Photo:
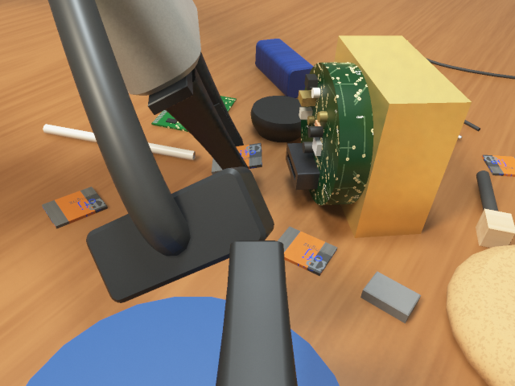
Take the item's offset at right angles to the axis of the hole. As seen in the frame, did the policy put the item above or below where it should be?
Above

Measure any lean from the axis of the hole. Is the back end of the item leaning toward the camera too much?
No

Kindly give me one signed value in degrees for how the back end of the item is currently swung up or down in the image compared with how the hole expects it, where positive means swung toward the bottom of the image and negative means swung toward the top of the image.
+6.5°
